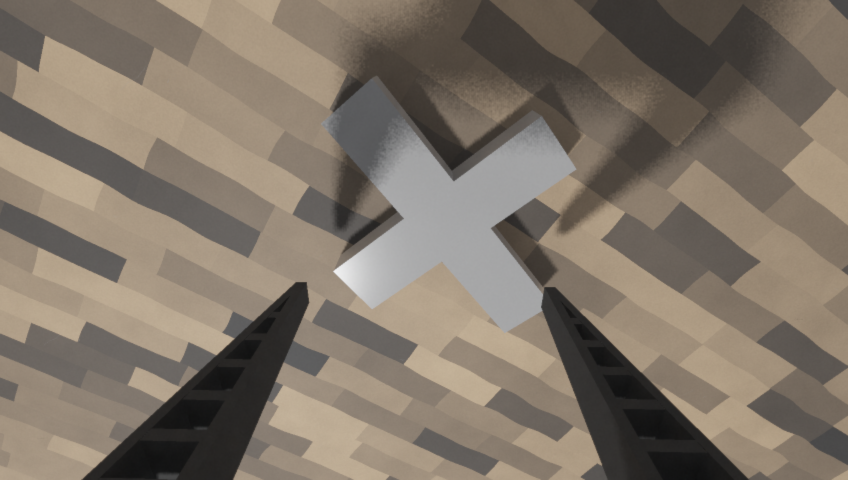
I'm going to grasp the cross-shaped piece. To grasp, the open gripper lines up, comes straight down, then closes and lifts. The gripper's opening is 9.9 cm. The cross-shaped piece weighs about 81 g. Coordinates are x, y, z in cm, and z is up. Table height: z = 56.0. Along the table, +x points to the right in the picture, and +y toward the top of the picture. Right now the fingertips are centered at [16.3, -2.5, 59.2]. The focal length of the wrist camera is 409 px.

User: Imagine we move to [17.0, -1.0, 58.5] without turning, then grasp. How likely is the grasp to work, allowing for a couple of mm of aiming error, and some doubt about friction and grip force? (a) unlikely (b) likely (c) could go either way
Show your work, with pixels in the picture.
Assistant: Open fingertips: [323, 253] and [558, 258]
Their height above the table: 2.5 cm
Way in: clear.
Between the pads: nothing. They close 0.9 cm short of it.
Answer: a
